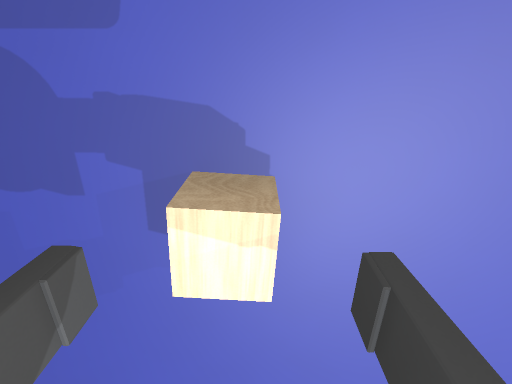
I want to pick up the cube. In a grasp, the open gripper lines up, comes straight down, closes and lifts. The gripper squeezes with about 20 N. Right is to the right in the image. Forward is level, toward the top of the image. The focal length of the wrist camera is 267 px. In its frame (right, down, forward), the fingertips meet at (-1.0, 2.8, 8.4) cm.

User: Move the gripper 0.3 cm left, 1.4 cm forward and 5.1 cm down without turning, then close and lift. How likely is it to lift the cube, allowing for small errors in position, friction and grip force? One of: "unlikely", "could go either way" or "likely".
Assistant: likely

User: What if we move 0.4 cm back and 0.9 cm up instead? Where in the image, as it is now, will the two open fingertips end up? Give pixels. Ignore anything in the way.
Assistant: (76, 307) and (364, 313)

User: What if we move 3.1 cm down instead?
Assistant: (134, 226) and (331, 230)

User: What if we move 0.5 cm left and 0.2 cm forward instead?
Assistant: (73, 272) and (339, 277)
